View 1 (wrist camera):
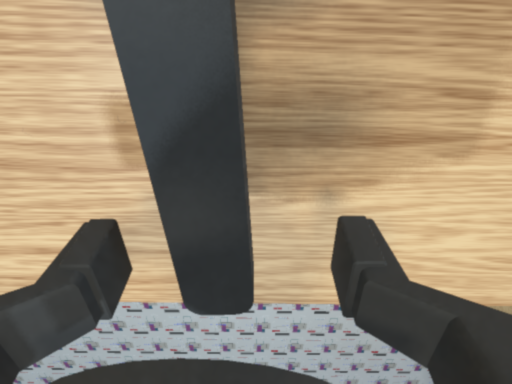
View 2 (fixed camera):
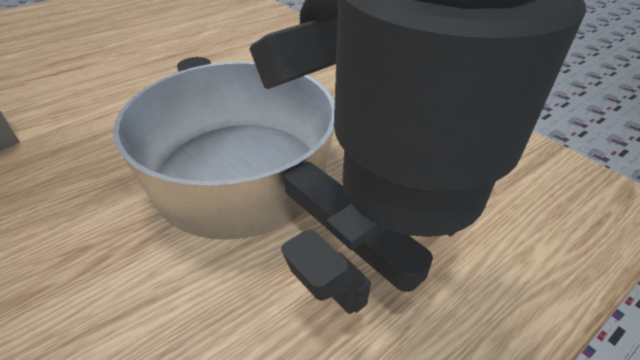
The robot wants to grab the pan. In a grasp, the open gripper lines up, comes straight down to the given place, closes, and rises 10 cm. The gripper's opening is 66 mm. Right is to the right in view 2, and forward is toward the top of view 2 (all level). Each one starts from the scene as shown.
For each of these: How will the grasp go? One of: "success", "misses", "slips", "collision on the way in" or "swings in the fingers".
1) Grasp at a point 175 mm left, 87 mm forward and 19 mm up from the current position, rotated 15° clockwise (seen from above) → misses
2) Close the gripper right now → swings in the fingers
